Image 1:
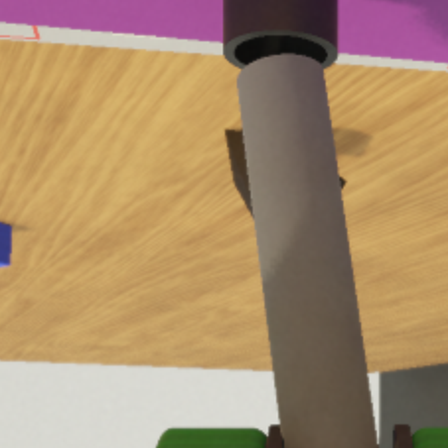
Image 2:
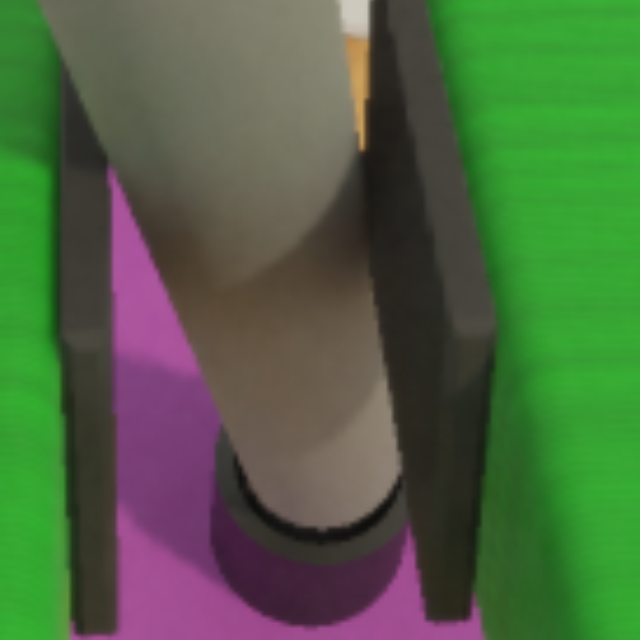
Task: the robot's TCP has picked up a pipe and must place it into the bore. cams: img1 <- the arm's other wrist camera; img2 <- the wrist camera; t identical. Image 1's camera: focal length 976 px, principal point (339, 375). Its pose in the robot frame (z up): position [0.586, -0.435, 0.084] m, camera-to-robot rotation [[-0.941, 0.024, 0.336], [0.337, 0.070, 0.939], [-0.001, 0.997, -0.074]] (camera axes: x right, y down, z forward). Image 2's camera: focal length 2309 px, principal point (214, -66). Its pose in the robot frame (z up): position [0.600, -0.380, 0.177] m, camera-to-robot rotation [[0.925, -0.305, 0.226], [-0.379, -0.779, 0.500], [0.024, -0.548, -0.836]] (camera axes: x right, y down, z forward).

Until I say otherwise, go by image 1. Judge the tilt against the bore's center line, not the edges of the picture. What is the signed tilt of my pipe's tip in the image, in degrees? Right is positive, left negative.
-7°
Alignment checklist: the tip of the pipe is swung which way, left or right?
left
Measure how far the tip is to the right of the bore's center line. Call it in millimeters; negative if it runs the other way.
0
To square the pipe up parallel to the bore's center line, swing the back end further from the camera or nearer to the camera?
Further
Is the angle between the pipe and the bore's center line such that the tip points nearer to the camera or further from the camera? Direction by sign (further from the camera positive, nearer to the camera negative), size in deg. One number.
8
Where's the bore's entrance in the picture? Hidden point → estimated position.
(280, 54)
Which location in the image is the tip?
(280, 78)
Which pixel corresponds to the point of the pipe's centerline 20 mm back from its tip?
(302, 243)
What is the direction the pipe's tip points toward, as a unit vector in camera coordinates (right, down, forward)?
[-0.13, -0.97, 0.21]
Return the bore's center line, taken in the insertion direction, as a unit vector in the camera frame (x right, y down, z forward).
[0.00, -1.00, 0.07]
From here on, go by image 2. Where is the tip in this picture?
(322, 445)
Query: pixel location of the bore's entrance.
(319, 460)
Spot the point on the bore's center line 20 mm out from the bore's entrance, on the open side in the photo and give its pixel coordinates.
(341, 329)
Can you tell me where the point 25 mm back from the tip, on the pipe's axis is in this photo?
(290, 335)
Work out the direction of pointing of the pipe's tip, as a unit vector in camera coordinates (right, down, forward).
[0.11, 0.42, 0.90]
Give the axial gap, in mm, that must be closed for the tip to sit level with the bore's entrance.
3 mm
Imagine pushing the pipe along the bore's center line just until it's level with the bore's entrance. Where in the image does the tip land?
(319, 461)
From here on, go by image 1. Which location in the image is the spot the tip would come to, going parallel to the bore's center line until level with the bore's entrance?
(280, 54)
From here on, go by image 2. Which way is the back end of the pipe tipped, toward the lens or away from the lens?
Toward the lens
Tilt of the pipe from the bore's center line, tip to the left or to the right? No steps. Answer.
Right
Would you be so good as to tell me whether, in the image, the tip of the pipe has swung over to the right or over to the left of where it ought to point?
It has swung 6° over to the right.
